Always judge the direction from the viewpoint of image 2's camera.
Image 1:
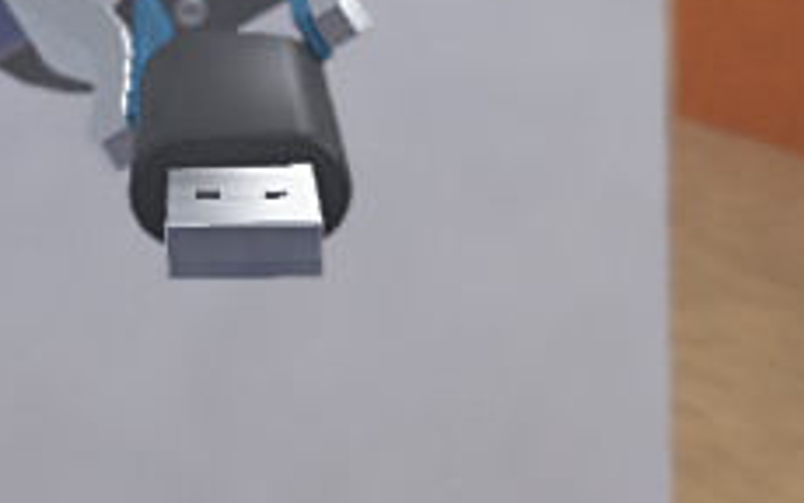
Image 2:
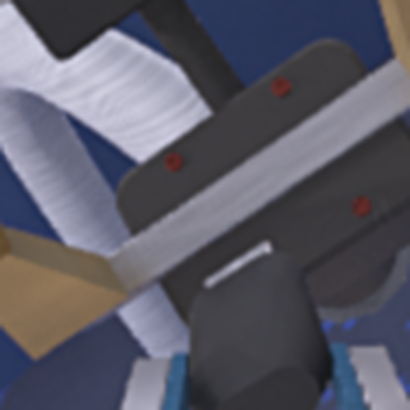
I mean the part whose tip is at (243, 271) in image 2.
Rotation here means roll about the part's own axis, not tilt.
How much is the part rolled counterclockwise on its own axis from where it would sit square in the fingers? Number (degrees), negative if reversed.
30
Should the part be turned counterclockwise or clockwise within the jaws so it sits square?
clockwise
